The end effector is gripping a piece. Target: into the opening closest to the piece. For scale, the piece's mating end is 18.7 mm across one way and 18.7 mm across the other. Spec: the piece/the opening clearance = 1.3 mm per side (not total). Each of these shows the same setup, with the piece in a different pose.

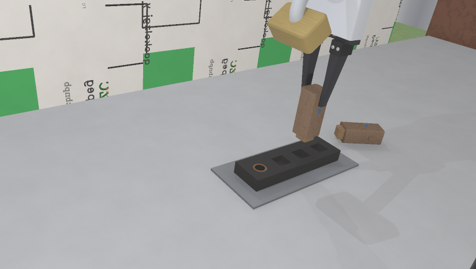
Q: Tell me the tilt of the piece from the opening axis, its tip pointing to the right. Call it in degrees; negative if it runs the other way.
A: 0
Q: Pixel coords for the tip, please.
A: [304, 138]
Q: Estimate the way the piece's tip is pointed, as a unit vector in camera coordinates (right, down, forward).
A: [-0.12, 0.87, 0.49]

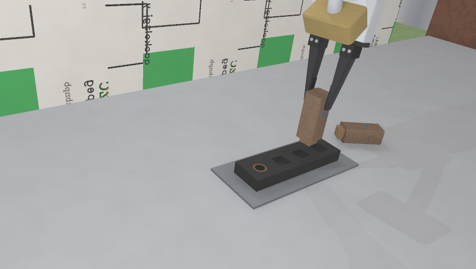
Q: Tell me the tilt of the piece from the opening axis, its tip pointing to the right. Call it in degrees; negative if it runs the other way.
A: 0
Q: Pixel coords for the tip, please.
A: [307, 142]
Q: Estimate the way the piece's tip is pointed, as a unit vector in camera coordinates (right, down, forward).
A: [-0.12, 0.87, 0.49]

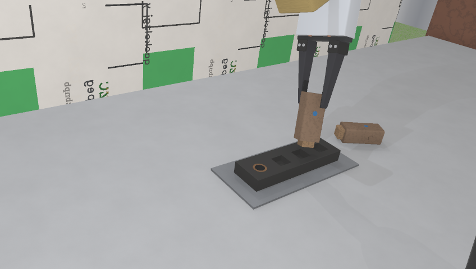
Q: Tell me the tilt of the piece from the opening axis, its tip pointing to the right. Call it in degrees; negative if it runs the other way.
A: +4
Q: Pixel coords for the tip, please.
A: [305, 146]
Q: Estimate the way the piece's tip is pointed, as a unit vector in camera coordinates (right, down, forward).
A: [-0.14, 0.98, 0.14]

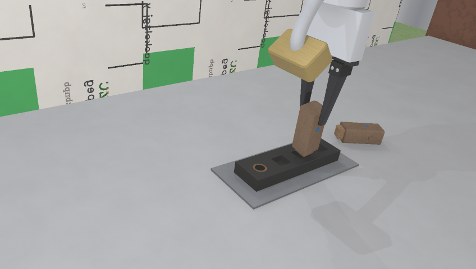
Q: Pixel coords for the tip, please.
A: [303, 151]
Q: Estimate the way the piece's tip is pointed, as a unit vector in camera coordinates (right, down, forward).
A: [-0.08, 0.79, 0.61]

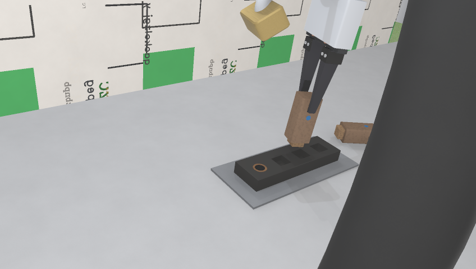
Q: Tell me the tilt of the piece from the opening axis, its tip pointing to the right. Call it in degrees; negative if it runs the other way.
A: -4
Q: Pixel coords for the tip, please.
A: [294, 143]
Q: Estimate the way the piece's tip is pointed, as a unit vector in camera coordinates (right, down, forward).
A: [-0.19, 0.87, 0.44]

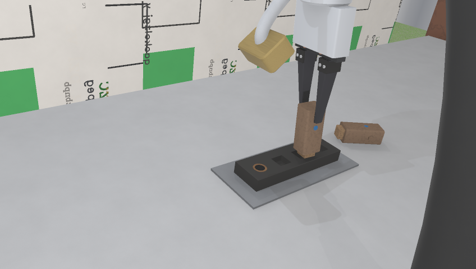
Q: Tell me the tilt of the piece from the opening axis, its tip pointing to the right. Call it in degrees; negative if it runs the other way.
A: +6
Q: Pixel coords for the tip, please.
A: [305, 154]
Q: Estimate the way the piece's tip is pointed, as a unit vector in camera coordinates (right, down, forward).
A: [-0.03, 0.89, 0.46]

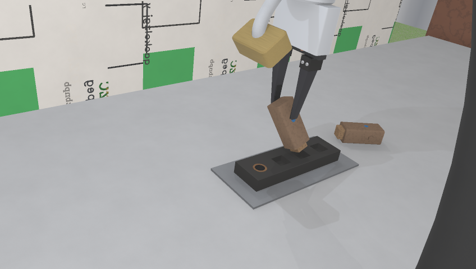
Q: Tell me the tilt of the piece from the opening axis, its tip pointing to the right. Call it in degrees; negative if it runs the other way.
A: +31
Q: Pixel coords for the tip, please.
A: [299, 148]
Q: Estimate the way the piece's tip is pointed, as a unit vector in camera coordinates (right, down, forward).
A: [0.39, 0.86, 0.33]

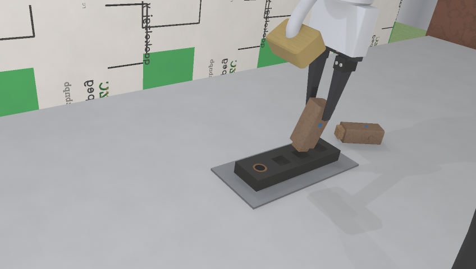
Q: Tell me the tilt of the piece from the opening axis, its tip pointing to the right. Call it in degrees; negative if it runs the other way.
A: -13
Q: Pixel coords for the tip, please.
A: [299, 148]
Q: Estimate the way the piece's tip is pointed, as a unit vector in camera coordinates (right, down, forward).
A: [-0.34, 0.82, 0.47]
